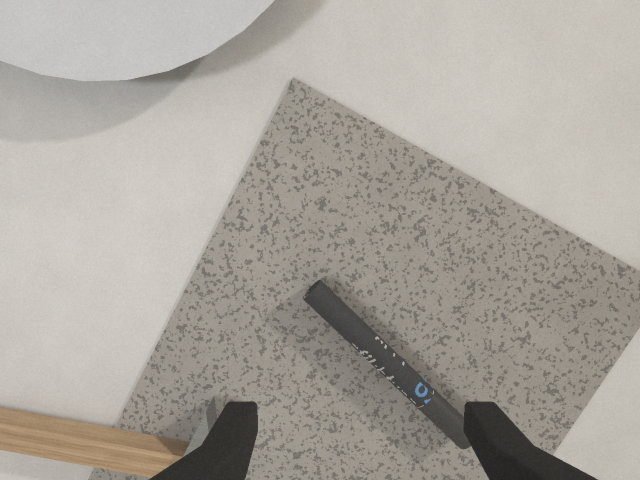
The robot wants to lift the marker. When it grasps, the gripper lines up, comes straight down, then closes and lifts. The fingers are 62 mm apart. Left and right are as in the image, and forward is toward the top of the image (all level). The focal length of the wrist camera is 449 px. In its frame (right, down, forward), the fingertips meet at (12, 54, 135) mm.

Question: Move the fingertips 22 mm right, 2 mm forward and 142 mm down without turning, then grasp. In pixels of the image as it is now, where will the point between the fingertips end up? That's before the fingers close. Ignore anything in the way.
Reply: (379, 289)

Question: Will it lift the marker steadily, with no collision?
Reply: No
